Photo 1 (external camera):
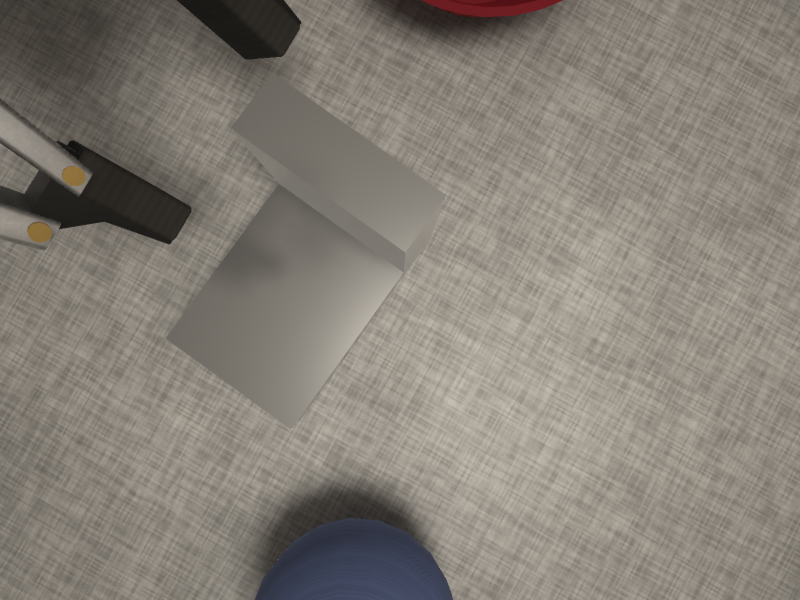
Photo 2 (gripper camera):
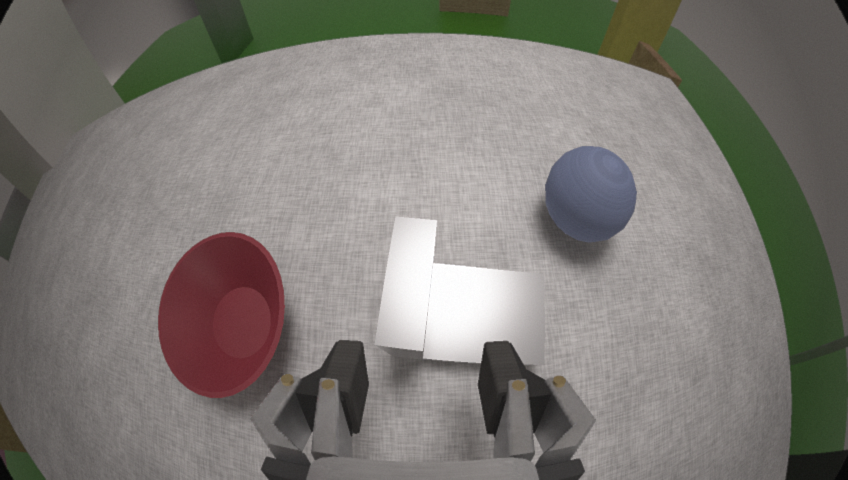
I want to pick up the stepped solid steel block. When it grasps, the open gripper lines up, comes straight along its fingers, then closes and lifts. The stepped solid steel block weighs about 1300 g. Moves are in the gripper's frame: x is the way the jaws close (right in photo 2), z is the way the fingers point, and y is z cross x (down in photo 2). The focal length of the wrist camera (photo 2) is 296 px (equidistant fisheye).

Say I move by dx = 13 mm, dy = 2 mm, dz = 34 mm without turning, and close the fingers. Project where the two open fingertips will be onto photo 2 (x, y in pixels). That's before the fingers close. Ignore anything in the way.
(401, 323) and (493, 322)

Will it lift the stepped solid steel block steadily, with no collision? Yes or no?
No
